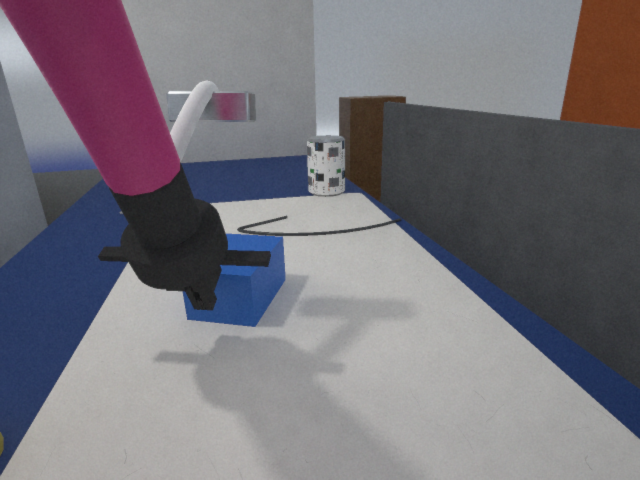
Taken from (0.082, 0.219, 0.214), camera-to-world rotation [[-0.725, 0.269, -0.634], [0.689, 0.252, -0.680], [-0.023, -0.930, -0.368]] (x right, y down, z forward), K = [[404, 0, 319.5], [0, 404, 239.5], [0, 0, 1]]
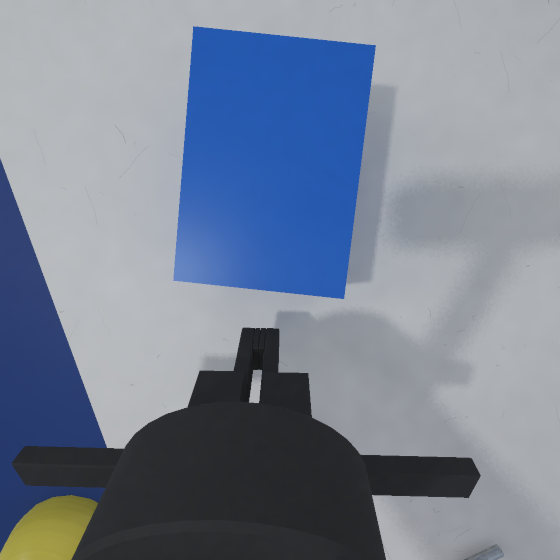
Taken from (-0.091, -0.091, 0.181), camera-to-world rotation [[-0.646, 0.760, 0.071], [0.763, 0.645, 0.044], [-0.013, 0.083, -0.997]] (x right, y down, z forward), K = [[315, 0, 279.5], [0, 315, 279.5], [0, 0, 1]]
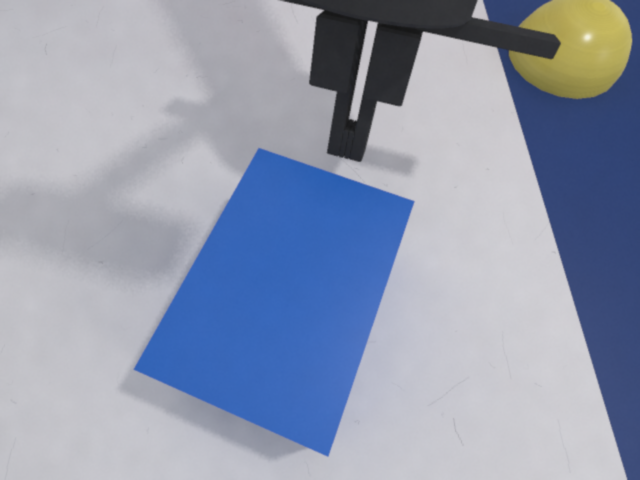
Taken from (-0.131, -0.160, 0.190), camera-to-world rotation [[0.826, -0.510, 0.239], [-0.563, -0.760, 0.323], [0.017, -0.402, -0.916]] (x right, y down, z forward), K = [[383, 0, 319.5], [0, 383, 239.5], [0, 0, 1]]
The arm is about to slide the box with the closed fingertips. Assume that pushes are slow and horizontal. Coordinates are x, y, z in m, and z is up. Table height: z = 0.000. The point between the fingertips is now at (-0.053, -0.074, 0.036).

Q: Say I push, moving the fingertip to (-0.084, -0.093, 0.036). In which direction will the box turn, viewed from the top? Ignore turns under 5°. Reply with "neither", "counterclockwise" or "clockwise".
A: neither
